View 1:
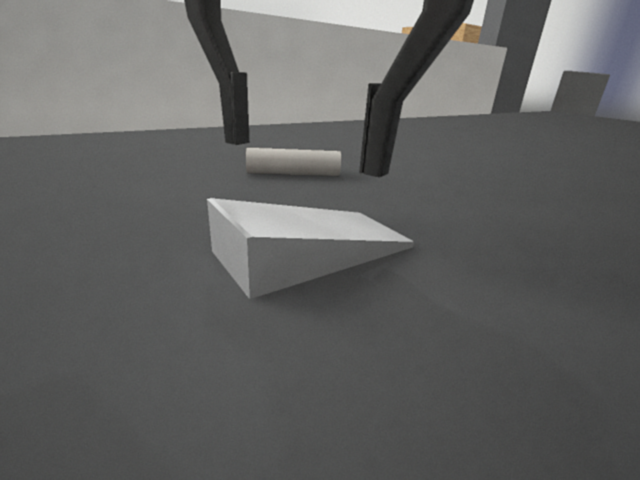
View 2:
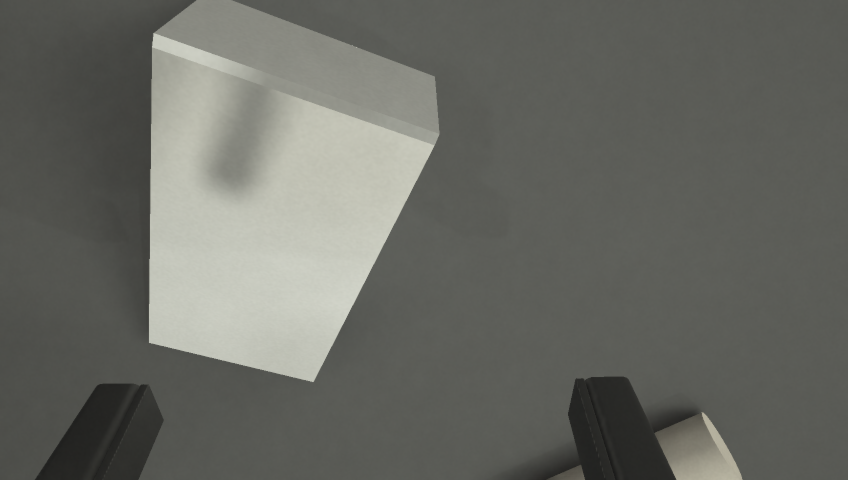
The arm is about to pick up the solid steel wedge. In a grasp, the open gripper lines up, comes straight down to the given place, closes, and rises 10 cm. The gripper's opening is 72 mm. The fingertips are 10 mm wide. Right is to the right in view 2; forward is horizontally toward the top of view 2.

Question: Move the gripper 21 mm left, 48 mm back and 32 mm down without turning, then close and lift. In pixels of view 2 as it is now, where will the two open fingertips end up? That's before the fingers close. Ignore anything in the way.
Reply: (171, 422) and (441, 418)

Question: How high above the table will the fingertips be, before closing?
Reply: 6 mm

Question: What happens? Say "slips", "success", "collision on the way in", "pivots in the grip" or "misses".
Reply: misses
